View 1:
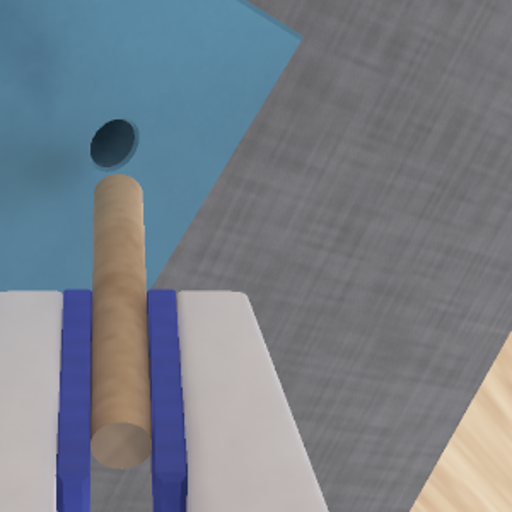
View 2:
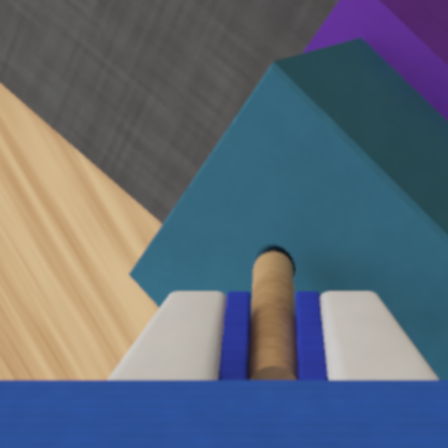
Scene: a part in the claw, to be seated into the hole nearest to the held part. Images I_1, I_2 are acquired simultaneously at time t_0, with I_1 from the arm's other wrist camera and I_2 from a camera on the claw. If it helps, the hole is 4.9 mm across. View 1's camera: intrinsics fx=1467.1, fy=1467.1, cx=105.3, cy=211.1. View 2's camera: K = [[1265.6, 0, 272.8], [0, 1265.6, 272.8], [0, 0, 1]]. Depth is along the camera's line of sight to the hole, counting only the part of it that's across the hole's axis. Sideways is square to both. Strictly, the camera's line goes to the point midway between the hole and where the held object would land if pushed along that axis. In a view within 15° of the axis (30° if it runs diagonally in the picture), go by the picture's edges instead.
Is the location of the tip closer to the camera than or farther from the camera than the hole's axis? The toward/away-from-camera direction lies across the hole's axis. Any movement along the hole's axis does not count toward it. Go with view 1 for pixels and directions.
closer
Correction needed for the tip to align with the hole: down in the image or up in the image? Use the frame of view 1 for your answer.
up
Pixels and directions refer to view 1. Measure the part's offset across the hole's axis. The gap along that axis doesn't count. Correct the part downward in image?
No
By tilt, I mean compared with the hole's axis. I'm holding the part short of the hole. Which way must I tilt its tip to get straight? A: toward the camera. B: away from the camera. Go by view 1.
A
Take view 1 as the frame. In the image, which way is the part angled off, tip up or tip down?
Tip up
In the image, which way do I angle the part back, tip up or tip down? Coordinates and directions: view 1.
Tip down
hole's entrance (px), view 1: (114, 144)
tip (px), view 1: (118, 194)
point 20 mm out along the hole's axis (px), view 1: (245, 243)
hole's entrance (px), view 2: (275, 267)
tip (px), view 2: (273, 270)
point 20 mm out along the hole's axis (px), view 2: (171, 320)
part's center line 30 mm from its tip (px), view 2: (273, 375)
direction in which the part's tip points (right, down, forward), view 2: [0.00, -0.31, 0.95]
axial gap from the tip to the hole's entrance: 5.4 mm
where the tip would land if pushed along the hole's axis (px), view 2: (298, 257)
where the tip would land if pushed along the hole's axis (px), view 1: (86, 169)
